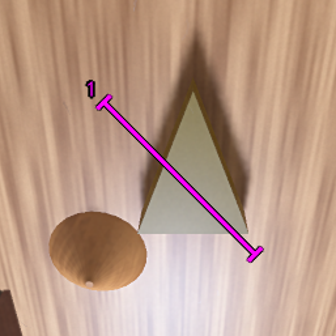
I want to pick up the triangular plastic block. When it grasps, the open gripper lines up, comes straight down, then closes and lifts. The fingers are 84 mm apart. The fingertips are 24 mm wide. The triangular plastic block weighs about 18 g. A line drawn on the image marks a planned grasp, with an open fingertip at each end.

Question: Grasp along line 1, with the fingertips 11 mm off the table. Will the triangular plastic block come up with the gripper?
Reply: Yes.
